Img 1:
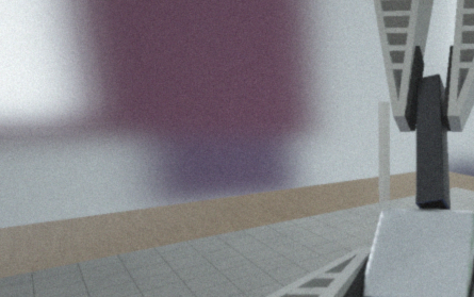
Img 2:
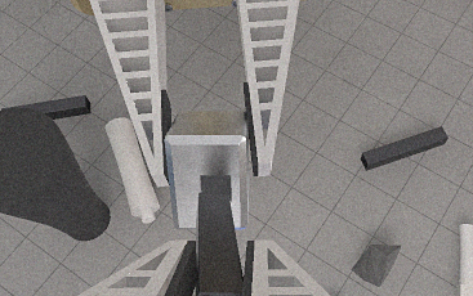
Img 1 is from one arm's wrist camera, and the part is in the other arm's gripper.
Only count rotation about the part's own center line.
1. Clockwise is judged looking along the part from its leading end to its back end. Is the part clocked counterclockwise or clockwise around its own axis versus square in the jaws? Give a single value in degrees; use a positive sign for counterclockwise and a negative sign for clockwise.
8

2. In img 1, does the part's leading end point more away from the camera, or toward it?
Toward

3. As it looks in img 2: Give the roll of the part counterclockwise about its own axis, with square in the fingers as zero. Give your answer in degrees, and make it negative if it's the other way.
-8
